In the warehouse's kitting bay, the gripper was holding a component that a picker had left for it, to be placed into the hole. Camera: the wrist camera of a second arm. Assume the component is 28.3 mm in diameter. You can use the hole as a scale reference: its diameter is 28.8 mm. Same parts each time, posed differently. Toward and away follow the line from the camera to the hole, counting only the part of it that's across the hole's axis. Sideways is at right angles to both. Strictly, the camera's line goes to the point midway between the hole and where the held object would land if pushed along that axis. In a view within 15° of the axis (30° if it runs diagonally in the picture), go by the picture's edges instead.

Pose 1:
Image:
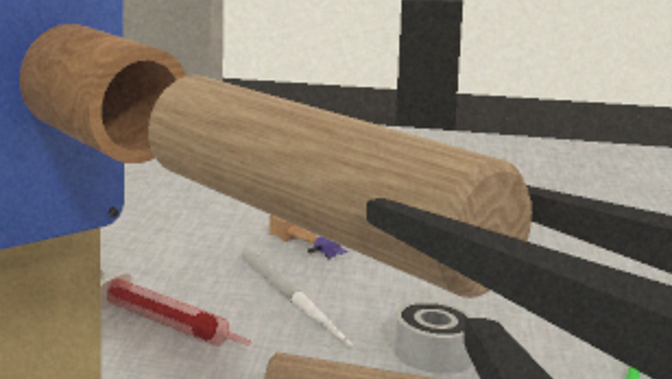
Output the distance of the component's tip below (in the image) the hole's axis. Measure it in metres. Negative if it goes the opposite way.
0.000

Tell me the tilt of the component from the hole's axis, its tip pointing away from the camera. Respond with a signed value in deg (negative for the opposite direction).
-2

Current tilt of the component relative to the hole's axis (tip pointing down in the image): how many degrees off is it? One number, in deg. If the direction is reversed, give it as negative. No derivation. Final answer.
+2

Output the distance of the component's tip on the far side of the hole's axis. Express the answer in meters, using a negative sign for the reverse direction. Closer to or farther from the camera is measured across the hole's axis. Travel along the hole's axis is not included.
-0.003
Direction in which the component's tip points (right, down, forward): [-0.55, -0.15, 0.82]

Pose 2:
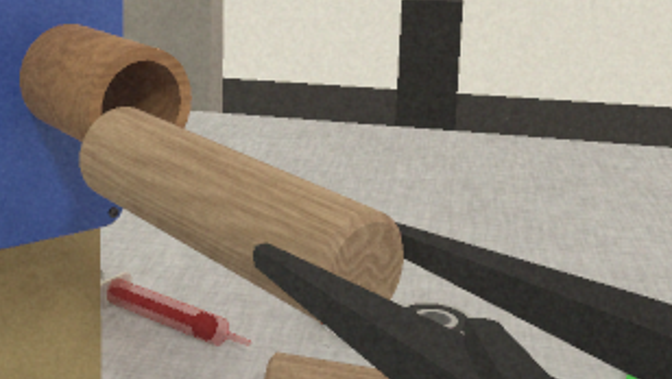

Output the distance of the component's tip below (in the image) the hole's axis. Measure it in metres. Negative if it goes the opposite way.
+0.016

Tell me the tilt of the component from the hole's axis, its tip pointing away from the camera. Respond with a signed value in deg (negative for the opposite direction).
-4

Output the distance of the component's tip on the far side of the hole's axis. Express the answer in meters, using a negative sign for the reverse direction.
-0.003
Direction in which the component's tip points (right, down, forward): [-0.56, -0.19, 0.81]

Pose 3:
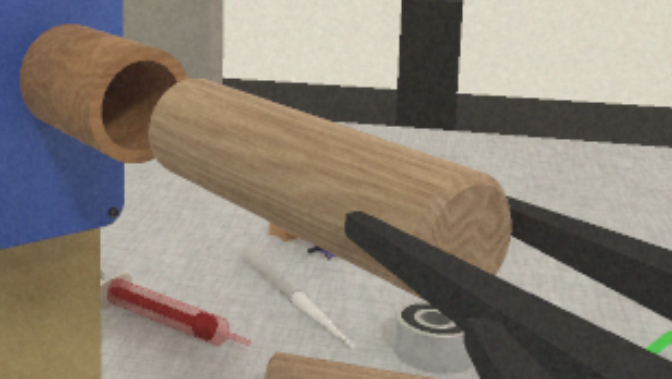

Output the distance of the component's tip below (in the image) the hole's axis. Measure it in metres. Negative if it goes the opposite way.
0.000

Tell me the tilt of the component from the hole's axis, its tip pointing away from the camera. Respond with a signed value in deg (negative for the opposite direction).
0

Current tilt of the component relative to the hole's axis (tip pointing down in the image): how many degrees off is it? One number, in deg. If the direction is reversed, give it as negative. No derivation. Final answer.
0

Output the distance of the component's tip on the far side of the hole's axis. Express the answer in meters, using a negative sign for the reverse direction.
0.000
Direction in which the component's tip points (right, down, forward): [-0.50, -0.17, 0.85]

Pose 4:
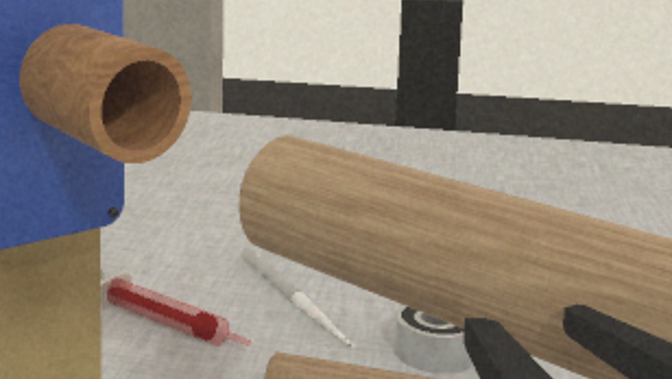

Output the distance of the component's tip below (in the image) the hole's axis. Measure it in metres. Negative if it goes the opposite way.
+0.007

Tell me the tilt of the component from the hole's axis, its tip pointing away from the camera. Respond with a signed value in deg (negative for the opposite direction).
-9

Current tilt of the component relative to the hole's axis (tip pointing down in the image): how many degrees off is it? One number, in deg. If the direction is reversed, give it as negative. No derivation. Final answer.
+5

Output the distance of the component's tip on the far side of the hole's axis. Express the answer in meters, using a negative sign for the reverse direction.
-0.003
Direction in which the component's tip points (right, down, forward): [-0.65, -0.15, 0.74]

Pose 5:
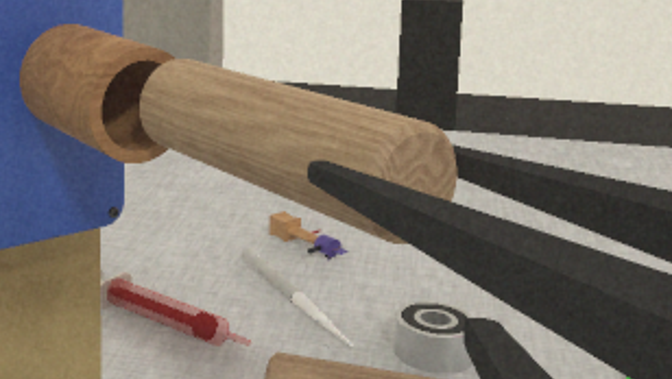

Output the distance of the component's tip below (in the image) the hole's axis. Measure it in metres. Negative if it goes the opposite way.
-0.005

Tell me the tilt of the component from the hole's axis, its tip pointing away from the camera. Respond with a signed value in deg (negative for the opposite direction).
+2

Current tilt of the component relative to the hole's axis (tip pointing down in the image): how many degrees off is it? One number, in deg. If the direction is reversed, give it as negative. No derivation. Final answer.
+1

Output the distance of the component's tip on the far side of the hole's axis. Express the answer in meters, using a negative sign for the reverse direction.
+0.010
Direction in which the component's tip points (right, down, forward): [-0.50, -0.14, 0.86]

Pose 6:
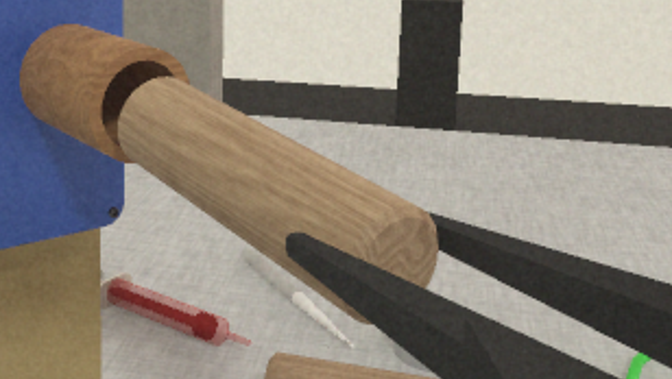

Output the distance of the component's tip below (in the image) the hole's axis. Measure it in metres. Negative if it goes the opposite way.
+0.002

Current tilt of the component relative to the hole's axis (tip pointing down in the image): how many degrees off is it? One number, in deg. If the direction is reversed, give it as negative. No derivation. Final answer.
-5

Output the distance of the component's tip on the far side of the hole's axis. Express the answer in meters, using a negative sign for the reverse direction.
+0.001
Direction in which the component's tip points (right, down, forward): [-0.50, -0.26, 0.83]

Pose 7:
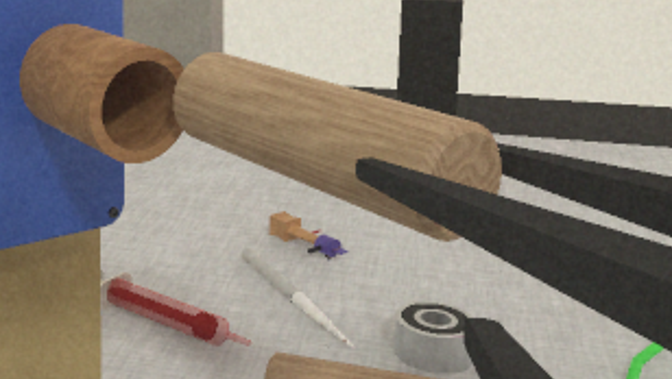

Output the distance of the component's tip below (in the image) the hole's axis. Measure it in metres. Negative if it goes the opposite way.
-0.010

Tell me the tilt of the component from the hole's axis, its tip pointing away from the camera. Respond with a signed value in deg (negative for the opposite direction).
0

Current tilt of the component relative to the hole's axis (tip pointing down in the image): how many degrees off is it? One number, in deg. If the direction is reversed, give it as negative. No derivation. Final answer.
0

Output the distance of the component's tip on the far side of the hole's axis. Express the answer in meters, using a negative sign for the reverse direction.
+0.018
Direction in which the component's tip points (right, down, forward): [-0.51, -0.16, 0.84]

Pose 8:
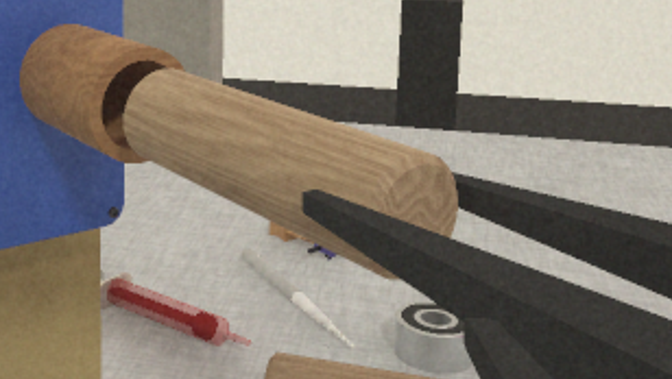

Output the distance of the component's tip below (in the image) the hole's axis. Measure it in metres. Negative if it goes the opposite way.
0.000

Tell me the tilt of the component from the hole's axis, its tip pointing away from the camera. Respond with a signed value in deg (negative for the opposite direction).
0

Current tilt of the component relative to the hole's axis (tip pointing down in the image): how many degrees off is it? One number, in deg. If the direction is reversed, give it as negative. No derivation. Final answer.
0

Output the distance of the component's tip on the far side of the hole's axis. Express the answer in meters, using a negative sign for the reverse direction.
0.000
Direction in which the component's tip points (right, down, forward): [-0.51, -0.17, 0.84]
